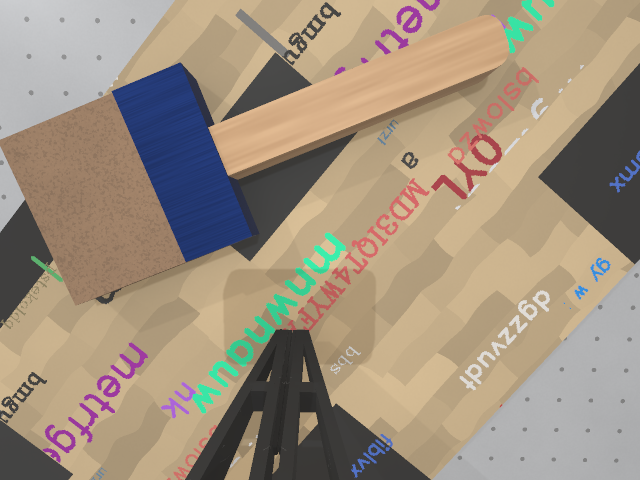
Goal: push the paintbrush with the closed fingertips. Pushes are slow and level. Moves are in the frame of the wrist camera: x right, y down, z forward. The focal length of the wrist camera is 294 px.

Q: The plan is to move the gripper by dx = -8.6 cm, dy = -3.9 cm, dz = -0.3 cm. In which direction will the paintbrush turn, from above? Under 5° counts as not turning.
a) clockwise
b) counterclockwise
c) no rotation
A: a
